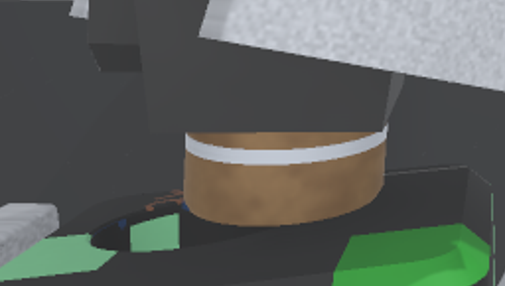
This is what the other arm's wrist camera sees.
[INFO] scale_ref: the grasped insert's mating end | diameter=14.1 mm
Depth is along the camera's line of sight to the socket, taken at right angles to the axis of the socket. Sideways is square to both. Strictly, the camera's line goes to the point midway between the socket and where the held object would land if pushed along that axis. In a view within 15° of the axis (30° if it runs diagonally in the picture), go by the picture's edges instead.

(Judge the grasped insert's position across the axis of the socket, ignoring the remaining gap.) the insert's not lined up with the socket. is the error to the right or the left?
to the right

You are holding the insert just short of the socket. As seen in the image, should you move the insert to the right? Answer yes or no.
No

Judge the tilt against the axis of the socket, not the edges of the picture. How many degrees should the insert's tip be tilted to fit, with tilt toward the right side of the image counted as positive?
4.1°

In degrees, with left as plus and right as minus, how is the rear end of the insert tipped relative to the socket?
-4.1°

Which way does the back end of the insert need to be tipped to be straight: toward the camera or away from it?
The back end needs to be tipped away from the camera.

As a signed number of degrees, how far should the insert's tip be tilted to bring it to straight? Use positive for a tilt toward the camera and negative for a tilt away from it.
+5.2°
